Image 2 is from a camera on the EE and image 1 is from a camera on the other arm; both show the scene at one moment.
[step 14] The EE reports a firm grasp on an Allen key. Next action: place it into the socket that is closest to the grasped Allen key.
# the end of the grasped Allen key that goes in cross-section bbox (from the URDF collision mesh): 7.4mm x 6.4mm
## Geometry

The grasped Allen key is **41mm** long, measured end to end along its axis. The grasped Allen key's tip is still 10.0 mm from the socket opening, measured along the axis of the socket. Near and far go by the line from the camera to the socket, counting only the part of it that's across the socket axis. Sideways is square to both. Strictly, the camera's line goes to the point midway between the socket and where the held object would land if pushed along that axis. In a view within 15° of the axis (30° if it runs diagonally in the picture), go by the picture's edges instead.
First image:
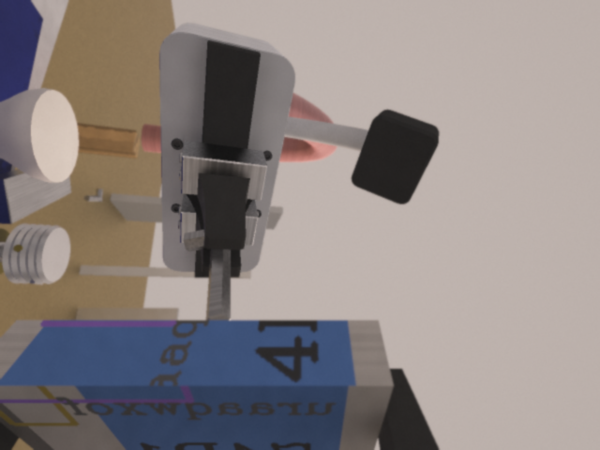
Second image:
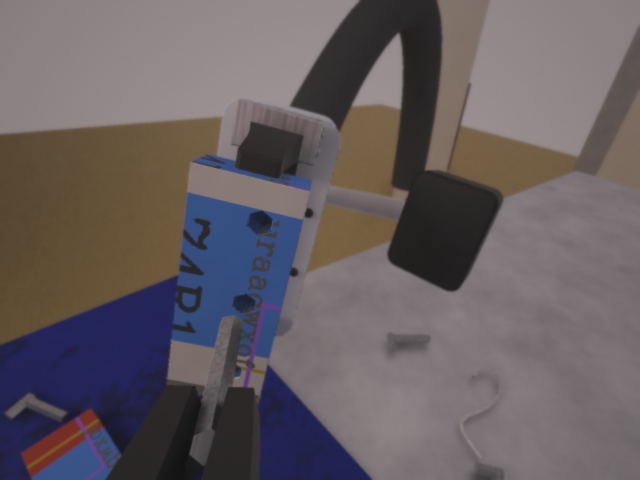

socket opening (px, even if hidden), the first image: [209, 350]
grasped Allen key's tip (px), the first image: [218, 322]
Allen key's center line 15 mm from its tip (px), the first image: [219, 282]
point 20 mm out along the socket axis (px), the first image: [225, 293]
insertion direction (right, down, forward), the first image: [0.00, 0.57, -0.82]
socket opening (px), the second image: [244, 304]
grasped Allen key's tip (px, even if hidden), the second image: [232, 322]
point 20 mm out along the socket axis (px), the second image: [228, 344]
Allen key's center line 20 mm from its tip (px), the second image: [219, 381]
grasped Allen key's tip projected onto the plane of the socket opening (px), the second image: [239, 304]
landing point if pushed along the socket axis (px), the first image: [209, 353]
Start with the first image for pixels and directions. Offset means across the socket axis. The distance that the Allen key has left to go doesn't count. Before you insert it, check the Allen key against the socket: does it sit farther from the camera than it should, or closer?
Farther
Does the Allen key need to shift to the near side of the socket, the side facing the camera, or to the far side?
near
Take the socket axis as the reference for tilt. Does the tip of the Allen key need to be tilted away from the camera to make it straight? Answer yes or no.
no
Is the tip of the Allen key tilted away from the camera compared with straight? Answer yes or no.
yes
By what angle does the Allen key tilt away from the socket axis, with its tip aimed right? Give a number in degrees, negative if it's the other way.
11.7
